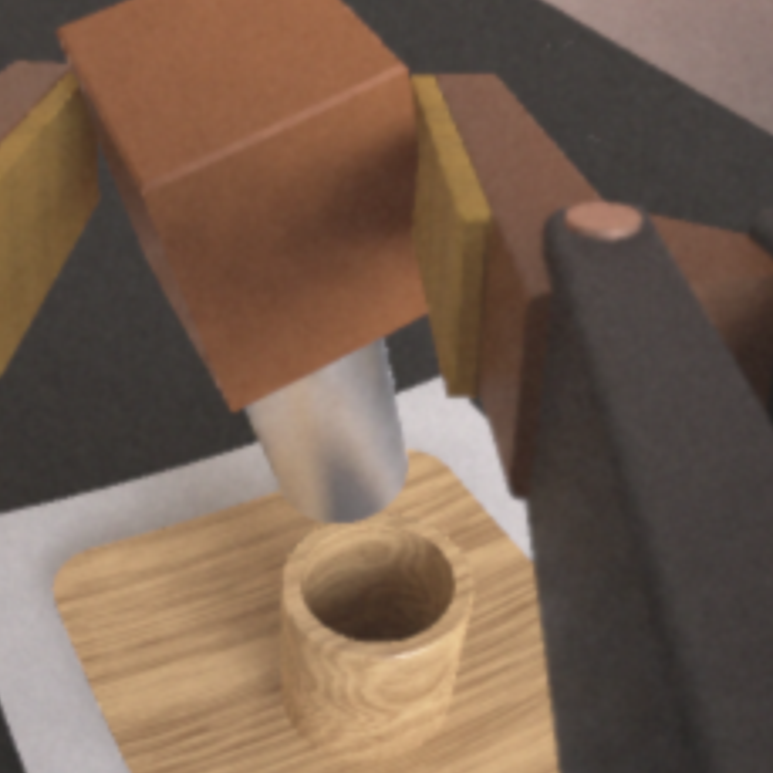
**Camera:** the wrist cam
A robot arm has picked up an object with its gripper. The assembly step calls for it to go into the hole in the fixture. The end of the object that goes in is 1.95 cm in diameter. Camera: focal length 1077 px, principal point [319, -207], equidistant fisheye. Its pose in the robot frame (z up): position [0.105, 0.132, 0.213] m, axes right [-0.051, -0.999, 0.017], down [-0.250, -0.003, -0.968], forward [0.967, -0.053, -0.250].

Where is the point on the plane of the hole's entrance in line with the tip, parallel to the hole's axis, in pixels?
[340, 507]
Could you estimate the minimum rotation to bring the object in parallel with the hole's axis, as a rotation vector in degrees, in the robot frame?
[10, 13, 0]
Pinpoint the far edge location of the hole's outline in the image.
[380, 524]
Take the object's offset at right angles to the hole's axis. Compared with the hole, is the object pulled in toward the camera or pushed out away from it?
Pushed out
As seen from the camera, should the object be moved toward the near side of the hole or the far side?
near
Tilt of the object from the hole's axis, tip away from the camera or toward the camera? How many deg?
14 degrees away
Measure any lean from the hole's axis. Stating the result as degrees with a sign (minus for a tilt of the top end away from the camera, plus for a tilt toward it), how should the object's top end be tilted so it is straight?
-14°
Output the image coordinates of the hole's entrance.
[377, 581]
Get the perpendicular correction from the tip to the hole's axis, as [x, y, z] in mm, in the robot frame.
[-15.0, -4.4, 0.0]
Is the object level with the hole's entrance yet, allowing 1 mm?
no
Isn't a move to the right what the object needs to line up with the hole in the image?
Yes
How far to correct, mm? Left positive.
-6 mm
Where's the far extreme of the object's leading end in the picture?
[344, 412]
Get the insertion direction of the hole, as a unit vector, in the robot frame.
[0.00, 0.00, -1.00]
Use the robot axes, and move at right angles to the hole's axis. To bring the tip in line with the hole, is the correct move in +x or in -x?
-x
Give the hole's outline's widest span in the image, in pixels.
155
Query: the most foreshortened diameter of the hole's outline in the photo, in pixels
118
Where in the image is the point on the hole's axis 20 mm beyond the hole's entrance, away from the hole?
[385, 503]
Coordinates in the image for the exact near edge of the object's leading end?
[339, 523]
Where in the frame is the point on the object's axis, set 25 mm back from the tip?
[316, 386]
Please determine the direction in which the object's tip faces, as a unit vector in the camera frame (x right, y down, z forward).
[0.15, 0.88, 0.46]
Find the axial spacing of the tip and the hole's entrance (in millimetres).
10
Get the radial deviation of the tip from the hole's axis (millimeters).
16
